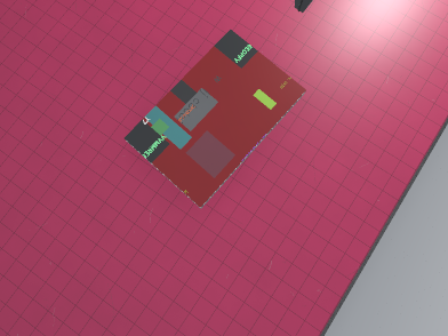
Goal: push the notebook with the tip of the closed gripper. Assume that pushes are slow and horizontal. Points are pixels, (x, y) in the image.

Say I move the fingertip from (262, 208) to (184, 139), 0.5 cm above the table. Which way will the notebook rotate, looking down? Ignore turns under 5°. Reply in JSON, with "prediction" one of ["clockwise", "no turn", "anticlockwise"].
{"prediction": "clockwise"}
